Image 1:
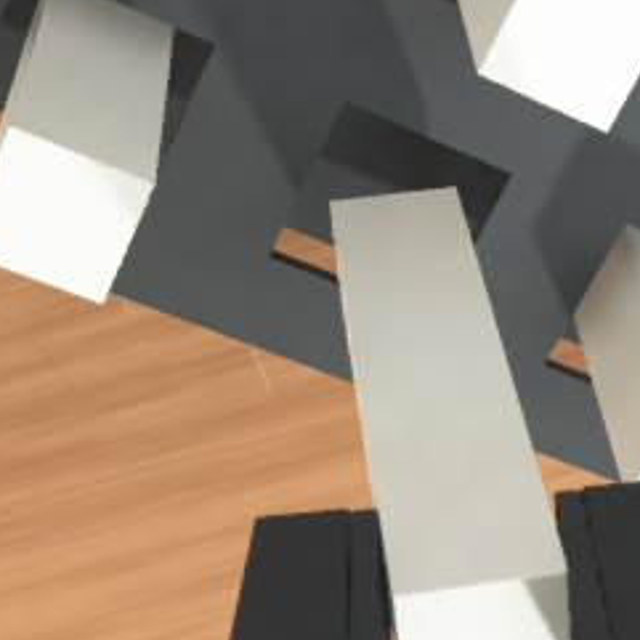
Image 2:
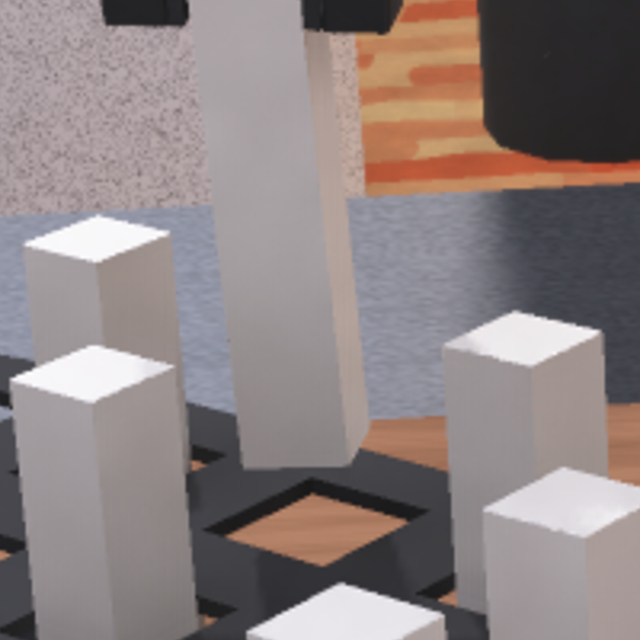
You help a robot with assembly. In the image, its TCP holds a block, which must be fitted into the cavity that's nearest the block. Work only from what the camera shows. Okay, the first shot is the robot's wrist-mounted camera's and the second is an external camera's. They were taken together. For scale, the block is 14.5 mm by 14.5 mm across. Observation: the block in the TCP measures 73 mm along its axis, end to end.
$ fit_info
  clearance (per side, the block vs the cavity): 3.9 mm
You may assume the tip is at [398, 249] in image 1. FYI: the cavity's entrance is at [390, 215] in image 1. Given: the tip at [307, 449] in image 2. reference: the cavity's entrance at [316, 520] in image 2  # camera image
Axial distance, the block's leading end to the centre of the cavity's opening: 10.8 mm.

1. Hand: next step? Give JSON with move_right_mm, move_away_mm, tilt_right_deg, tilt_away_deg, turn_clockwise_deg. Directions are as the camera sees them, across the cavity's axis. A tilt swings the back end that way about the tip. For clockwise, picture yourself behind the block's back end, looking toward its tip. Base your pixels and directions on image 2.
{"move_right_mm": 0.6, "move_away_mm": 0.6, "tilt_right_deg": 2, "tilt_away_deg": -2, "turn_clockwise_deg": 31}

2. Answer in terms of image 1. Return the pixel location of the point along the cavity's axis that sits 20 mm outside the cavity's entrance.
[400, 292]

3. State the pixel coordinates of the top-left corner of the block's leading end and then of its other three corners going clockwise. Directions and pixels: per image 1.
[329, 200], [455, 186], [464, 296], [343, 311]

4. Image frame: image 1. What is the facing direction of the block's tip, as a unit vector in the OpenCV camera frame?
[-0.18, -0.56, 0.81]

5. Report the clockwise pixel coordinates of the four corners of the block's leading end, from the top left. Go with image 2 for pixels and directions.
[266, 431], [369, 429], [349, 467], [243, 469]

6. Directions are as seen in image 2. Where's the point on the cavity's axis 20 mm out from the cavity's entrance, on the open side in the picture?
[306, 383]

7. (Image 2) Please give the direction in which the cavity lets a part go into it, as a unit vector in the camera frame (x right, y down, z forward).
[0.04, 0.93, 0.36]

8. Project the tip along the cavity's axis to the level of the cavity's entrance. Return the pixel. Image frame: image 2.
[312, 522]

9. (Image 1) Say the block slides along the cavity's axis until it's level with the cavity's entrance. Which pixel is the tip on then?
[393, 210]

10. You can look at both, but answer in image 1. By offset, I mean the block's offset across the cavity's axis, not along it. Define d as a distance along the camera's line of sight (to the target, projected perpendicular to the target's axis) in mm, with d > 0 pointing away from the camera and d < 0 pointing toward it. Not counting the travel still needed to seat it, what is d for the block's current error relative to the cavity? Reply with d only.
-0.7

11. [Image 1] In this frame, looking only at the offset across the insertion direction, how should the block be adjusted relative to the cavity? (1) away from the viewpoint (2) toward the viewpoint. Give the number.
1
